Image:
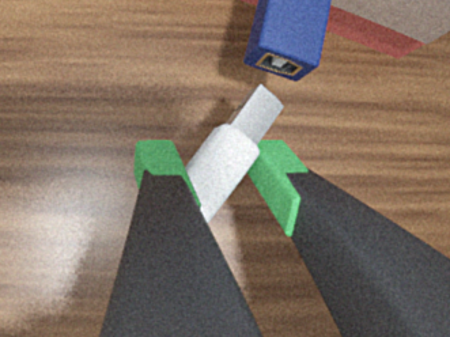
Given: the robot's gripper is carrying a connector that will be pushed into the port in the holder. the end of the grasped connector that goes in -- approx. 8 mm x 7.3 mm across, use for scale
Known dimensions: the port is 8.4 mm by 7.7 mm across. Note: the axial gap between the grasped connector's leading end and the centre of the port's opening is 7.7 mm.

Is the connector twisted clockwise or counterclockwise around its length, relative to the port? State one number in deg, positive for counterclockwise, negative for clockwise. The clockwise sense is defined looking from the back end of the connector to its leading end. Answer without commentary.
-4
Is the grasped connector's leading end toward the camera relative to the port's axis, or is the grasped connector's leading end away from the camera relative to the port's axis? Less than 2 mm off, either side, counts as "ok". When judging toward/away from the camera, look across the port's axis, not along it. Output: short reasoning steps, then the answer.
Leading end at (267, 97), port at (279, 65)
Gap along the axis ≈ 7.7 mm
Pushed straight in, it lands at (275, 65)
Its miss has a component of 1.2 px away from the camera
Scale that way ≈ 1.48 px/mm
Offset = 1.2 / 1.48 = 0.8 mm
Answer: ok
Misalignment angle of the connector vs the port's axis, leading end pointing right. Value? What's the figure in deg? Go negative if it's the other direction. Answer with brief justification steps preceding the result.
Leading end at (267, 97)
20 mm back along its center line: (215, 168)
If it were straight, that would be at (243, 184)
The difference has a component of 30.9 px left
At about 4.58 px/mm, that's 30.9 / 4.58 = 6.7 mm
Its back end leans asin(6.7 / 20) = 20° that way, so its leading end points right
Answer: 20
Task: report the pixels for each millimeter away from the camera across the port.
1.5
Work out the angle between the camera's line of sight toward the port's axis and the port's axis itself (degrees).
70°
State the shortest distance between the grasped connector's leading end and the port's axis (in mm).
1.2 mm
